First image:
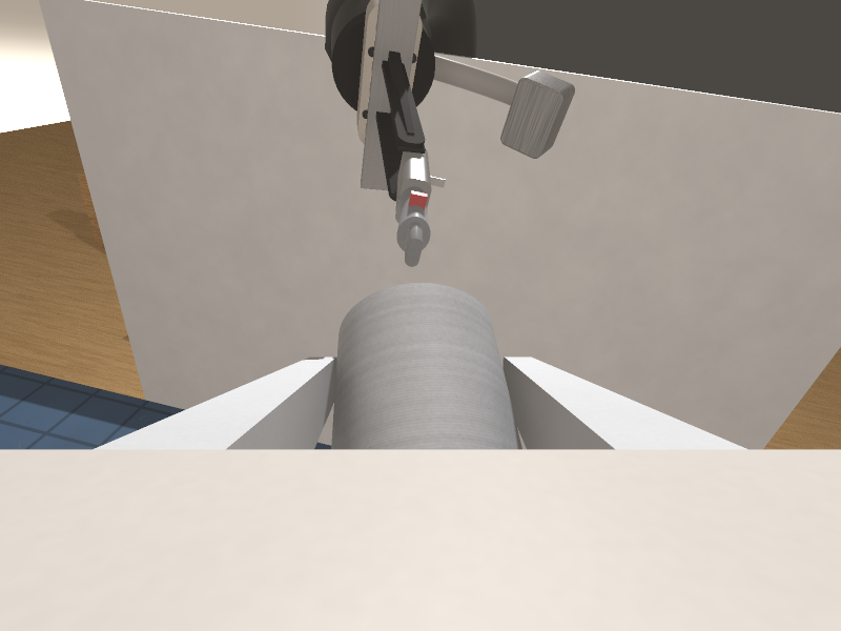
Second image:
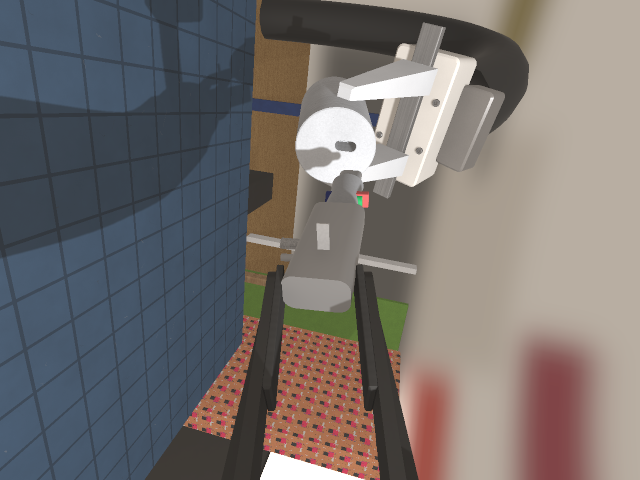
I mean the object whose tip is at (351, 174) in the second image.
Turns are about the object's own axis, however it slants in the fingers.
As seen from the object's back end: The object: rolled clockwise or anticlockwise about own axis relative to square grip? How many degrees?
anticlockwise, 2°

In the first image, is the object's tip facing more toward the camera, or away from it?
toward
